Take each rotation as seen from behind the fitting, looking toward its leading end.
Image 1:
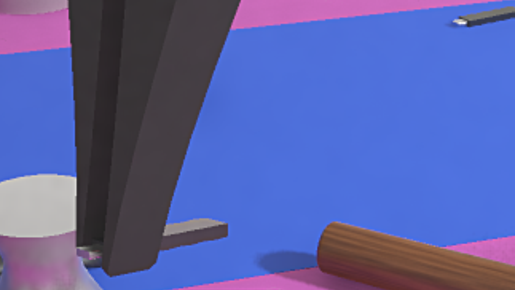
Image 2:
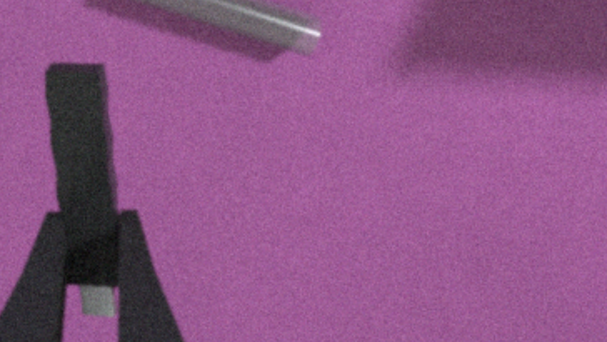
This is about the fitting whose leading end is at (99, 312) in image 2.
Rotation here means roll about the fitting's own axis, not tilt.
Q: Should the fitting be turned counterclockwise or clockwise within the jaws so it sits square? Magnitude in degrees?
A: Counterclockwise, 13°
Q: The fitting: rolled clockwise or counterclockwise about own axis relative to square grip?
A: Clockwise
